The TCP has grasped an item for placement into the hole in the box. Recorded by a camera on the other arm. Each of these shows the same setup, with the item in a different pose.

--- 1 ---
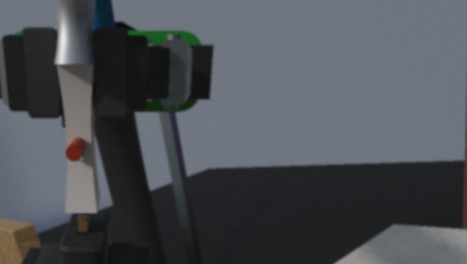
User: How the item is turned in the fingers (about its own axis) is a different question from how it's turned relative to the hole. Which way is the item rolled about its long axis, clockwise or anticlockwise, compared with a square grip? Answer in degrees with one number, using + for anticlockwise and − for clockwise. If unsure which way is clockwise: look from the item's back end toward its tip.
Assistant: 0.0
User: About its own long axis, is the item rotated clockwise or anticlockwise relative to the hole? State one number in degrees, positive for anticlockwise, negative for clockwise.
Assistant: 0.0
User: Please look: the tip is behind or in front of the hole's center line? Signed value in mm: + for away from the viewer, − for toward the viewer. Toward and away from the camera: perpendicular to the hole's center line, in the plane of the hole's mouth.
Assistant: 0.0
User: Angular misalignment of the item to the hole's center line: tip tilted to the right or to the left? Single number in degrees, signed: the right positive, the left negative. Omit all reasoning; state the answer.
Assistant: 0.0
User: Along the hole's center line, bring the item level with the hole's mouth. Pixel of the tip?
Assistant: (84, 227)

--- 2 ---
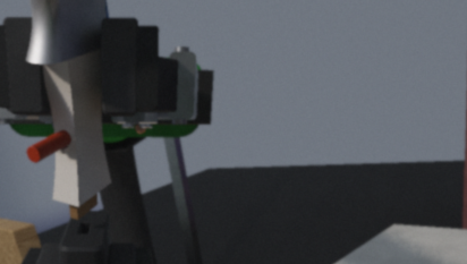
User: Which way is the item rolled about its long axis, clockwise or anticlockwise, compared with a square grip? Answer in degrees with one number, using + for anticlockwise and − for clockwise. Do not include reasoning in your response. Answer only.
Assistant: -29.6
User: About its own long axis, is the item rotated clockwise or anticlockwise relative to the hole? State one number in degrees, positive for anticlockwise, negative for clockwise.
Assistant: -29.6
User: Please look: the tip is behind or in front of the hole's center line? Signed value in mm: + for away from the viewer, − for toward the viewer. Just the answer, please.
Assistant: +1.7
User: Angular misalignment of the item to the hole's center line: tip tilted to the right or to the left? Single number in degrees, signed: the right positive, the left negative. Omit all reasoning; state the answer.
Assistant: +1.5
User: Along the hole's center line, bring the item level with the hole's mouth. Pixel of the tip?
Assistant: (85, 225)

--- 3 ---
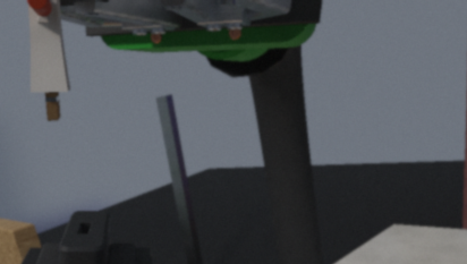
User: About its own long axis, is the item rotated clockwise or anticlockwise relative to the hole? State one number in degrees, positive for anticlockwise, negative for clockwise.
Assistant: +4.4
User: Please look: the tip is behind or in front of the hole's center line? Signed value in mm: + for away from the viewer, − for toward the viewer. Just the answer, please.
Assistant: -4.7
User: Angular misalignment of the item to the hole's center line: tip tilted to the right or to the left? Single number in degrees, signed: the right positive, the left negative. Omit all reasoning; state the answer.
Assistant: +1.3
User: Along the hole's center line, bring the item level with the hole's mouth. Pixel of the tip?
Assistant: (61, 234)

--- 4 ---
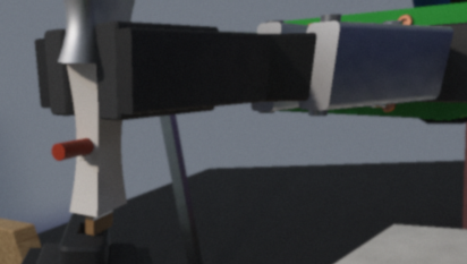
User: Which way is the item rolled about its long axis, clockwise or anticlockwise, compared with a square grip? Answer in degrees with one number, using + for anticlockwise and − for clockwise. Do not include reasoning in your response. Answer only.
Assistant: +21.1
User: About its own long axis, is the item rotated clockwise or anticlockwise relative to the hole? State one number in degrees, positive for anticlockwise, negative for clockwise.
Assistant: -27.7
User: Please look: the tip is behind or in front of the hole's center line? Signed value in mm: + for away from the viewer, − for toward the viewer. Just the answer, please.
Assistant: -3.1
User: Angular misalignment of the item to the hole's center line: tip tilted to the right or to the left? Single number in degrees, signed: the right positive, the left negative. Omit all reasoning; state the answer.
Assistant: -1.6
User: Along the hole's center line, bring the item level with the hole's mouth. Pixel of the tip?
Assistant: (99, 230)

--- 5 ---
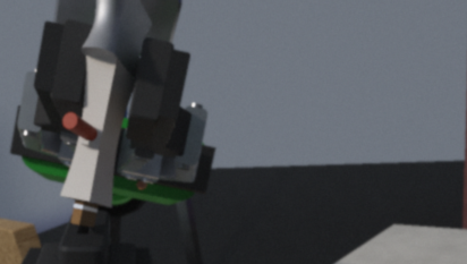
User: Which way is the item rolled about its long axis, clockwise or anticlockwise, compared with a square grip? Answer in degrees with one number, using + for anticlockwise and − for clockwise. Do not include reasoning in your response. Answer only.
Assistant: -20.2
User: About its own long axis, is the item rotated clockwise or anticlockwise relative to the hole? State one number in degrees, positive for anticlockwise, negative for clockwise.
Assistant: -20.2
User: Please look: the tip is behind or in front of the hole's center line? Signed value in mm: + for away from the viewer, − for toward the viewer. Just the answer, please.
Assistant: -3.6
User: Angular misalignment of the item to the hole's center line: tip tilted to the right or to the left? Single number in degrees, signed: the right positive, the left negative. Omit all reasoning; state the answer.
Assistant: -13.1
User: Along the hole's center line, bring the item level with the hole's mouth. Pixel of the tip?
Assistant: (83, 231)

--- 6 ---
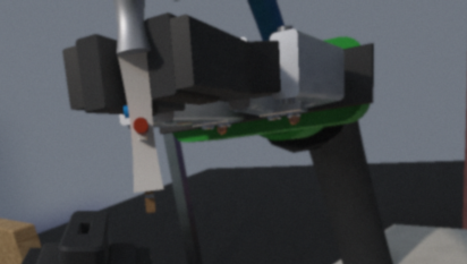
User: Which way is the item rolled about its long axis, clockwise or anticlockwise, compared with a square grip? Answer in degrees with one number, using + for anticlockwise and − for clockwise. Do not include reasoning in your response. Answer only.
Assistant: +26.3
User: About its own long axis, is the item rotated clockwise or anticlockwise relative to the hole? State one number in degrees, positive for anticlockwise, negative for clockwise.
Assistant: -2.6
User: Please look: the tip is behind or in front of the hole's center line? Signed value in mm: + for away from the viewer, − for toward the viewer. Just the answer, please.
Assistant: +7.6
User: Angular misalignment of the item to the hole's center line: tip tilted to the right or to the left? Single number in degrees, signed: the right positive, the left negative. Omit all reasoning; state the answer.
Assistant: +6.6
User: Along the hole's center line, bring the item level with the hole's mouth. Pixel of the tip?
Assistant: (151, 218)

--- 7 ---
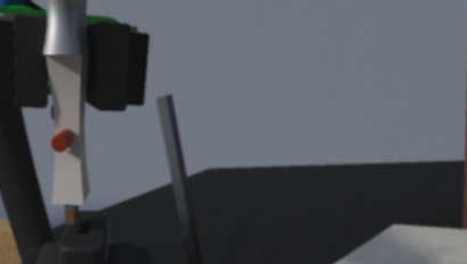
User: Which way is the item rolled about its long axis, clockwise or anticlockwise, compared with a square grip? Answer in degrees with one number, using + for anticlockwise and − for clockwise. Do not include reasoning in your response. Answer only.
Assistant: -16.9
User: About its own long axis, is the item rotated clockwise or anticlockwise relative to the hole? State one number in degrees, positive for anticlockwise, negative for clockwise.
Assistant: -1.4
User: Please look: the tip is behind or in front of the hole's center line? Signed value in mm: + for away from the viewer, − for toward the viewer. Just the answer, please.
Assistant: +1.2
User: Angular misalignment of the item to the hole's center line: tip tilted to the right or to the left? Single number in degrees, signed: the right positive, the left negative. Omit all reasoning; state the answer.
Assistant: -1.5
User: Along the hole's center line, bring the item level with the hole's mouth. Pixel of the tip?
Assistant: (72, 226)

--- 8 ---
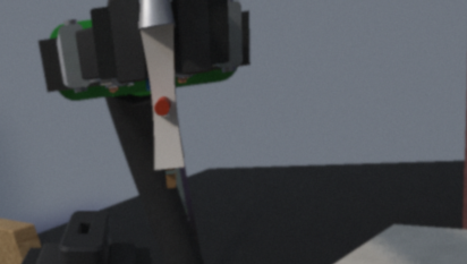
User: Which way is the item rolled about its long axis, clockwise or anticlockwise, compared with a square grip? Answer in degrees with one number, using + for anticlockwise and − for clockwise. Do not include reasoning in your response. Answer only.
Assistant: -6.5
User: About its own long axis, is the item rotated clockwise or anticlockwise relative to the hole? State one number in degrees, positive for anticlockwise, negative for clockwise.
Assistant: -6.5
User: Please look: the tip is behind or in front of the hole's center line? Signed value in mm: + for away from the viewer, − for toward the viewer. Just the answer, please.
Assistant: +12.2
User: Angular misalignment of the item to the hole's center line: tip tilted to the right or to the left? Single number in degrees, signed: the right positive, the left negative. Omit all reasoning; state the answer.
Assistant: +7.2
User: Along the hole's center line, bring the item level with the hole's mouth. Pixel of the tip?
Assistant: (170, 214)
